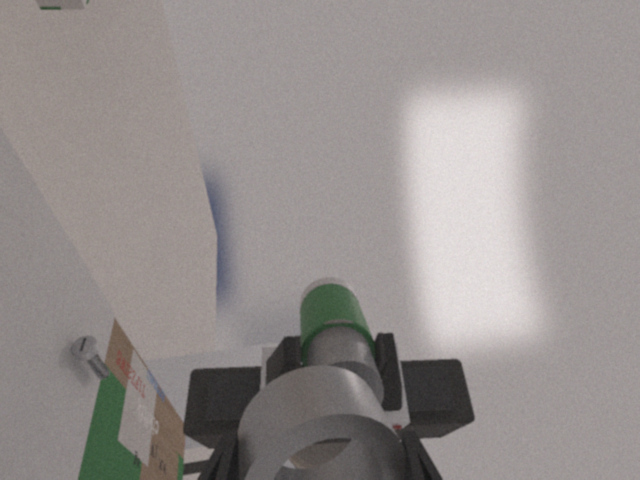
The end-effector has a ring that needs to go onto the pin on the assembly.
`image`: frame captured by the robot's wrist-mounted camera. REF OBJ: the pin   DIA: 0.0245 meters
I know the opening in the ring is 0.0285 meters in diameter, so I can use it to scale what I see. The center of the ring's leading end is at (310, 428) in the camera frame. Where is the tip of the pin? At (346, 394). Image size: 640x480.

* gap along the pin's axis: 14 mm
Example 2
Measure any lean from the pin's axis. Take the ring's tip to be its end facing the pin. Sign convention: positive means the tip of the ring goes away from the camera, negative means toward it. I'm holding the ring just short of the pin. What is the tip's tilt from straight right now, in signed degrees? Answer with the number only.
-4
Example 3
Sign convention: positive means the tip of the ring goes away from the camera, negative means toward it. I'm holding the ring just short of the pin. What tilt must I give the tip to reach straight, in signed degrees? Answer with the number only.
4
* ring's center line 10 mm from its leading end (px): (318, 455)
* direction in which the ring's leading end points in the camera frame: [-0.23, -0.27, 0.94]
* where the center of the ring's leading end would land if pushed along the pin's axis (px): (309, 399)
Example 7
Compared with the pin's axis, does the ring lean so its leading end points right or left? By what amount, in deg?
10 degrees left
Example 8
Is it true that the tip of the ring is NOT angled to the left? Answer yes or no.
no
